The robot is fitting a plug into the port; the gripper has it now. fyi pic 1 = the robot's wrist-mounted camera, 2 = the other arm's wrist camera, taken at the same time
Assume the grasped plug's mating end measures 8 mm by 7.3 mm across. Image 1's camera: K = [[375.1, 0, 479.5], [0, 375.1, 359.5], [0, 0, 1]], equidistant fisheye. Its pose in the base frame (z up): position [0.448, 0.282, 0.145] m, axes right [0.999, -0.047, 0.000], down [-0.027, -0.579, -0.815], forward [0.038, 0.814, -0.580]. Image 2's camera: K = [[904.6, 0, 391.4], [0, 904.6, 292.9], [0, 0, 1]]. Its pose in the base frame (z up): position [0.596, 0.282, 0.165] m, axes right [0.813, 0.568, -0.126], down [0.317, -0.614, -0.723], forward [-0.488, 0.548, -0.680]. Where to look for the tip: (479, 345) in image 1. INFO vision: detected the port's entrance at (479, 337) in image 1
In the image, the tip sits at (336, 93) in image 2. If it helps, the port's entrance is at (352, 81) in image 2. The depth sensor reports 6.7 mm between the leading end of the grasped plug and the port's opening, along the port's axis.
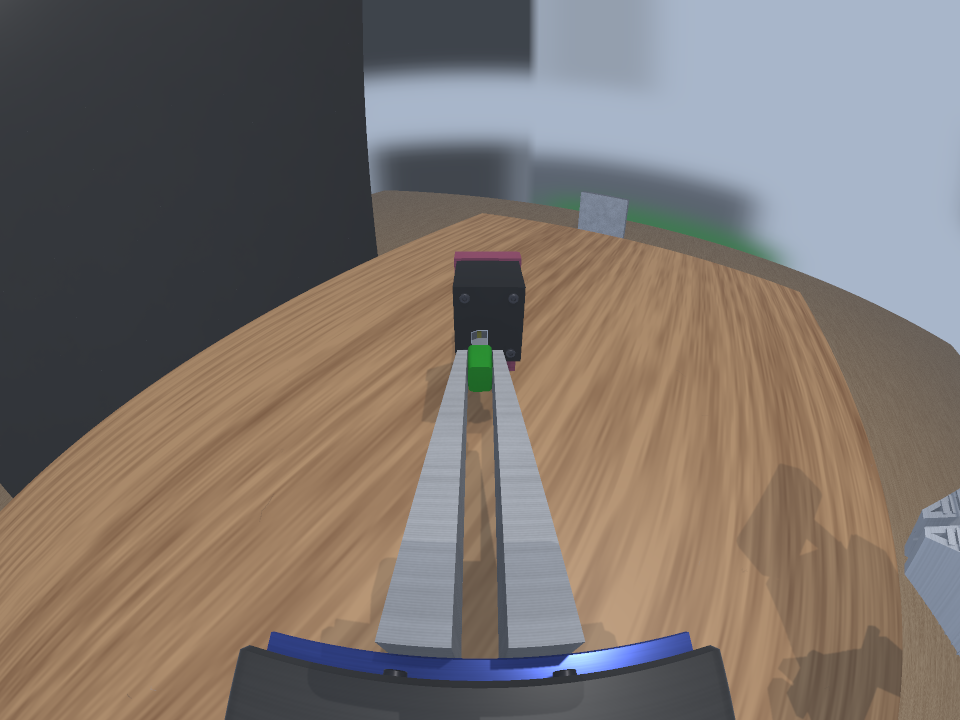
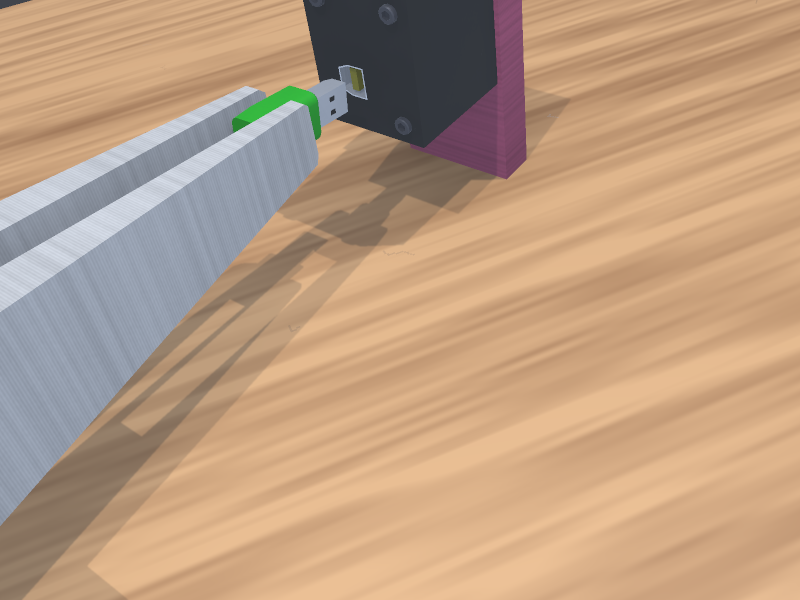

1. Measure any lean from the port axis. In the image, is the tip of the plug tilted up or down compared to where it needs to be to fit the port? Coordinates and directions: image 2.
down
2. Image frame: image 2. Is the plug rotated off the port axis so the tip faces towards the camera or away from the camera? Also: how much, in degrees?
5 deg away
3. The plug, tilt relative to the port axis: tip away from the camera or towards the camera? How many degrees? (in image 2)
5 deg away
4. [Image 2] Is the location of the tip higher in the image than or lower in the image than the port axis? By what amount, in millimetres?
0.1 mm lower
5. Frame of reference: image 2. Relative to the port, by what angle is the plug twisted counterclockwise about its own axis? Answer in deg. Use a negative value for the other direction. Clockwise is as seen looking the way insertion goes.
0
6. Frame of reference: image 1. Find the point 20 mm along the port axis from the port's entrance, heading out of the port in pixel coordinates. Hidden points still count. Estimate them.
(479, 361)
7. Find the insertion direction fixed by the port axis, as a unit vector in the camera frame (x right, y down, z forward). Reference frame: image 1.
[0.00, -0.58, 0.81]
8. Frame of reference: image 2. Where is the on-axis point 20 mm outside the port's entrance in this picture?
(301, 119)
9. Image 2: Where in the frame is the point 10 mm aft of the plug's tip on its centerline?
(310, 108)
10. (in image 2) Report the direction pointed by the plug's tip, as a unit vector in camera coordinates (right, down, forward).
[0.61, -0.51, 0.61]
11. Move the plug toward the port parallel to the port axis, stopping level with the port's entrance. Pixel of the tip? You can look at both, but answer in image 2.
(352, 81)
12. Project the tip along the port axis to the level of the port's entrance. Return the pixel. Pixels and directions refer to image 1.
(479, 337)
